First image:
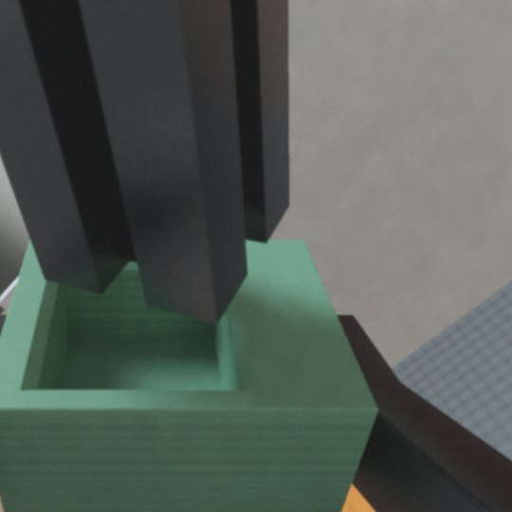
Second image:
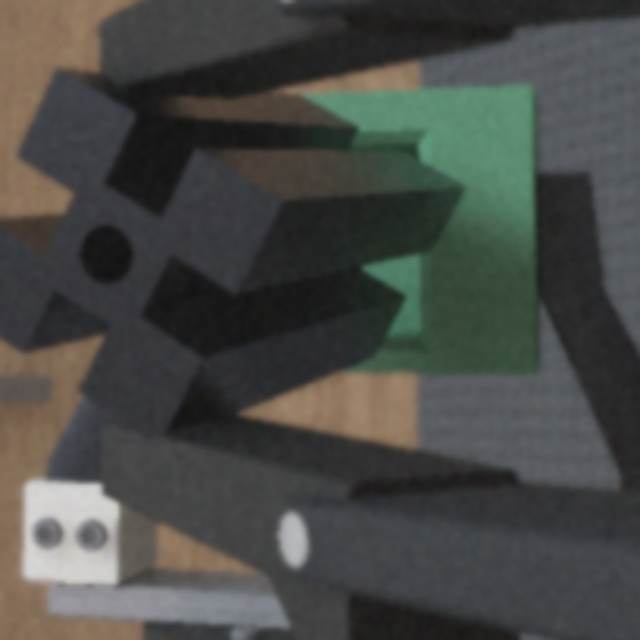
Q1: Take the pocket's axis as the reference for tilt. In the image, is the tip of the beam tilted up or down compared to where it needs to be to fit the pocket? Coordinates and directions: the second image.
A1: up
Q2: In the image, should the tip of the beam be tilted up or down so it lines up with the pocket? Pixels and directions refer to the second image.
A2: down
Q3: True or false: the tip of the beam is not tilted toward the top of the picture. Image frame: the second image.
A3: False
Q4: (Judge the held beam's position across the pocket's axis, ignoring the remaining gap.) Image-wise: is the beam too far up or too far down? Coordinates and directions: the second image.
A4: Too far up
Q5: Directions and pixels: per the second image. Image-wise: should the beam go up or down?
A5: Down
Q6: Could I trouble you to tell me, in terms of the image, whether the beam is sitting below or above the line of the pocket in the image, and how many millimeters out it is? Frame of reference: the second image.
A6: Above, 2 mm
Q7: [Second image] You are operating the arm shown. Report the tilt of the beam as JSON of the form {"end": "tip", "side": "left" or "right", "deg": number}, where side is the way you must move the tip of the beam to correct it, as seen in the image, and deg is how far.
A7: {"end": "tip", "side": "left", "deg": 10}
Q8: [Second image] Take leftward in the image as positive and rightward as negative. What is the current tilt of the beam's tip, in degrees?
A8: -10°
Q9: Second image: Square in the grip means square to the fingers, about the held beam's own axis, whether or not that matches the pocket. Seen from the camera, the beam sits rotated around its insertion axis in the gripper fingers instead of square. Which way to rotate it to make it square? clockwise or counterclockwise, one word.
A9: counterclockwise
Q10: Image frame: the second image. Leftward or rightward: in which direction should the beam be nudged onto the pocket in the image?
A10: Leftward
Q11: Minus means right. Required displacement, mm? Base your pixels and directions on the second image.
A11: 5 mm
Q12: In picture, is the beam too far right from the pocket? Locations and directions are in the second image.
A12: Yes
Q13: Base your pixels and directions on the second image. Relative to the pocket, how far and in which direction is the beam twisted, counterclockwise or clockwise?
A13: It's twisted 30° clockwise.
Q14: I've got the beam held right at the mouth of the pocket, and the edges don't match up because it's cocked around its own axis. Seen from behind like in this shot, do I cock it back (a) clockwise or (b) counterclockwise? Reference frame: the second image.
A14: b
